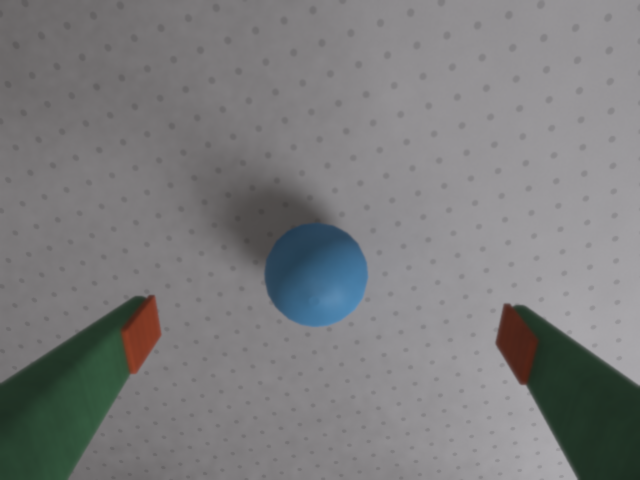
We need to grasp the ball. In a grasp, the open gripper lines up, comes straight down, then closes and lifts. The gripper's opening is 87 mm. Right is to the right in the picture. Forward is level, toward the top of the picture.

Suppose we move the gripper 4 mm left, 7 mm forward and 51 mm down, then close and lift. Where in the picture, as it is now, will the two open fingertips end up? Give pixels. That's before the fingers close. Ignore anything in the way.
(201, 222) and (438, 227)

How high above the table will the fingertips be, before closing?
20 mm

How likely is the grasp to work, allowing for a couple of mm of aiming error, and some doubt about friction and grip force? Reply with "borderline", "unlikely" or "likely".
unlikely
